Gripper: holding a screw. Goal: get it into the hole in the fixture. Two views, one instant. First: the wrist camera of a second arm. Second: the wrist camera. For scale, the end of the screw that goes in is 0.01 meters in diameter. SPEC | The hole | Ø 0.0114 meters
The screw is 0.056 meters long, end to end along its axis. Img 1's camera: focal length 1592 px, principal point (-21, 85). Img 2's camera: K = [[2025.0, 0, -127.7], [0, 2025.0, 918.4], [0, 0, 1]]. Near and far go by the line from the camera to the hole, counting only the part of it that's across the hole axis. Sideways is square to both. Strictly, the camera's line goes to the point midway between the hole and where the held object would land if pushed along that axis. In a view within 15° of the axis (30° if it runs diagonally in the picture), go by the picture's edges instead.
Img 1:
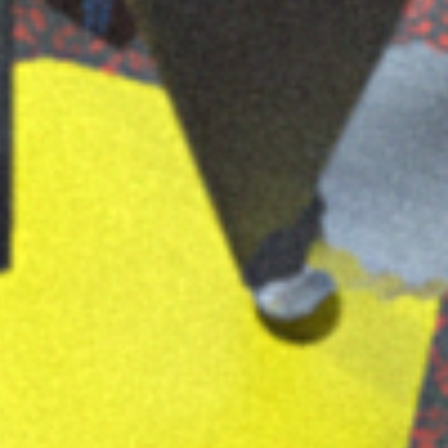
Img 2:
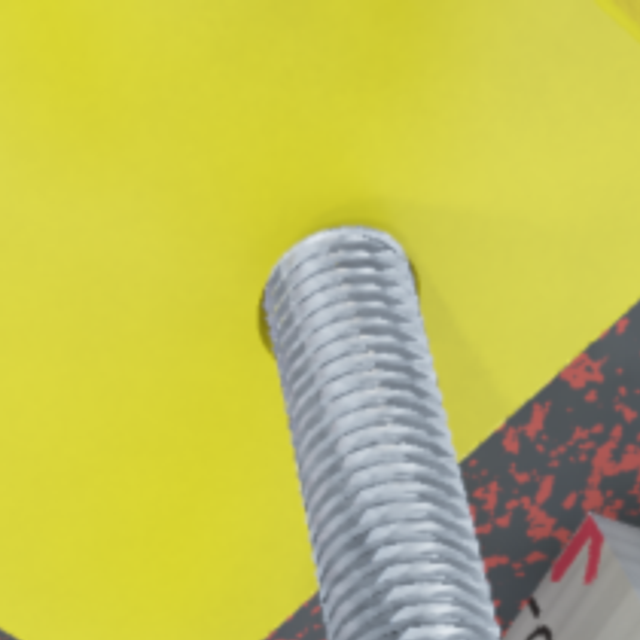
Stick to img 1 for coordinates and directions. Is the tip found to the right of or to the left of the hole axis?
left

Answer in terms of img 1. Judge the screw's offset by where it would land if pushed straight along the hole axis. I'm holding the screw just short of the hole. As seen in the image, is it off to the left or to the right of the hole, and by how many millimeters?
To the left, 2.8 mm

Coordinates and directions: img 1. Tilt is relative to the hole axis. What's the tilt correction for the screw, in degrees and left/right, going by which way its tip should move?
8° right

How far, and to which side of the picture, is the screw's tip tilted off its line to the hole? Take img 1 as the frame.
8° to the left

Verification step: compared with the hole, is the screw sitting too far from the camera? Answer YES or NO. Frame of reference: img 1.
YES

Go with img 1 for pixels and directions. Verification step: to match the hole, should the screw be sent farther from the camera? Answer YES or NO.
NO

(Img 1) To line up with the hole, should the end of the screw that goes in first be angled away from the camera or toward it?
toward

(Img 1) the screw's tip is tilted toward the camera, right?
no
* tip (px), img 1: (283, 279)
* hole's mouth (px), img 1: (297, 304)
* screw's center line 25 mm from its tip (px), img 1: (332, 234)
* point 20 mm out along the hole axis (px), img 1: (320, 241)
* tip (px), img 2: (335, 280)
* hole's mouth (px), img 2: (338, 307)
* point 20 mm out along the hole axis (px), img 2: (388, 475)
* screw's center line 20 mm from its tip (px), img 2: (382, 498)
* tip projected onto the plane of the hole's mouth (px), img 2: (331, 267)
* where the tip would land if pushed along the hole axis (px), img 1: (281, 284)
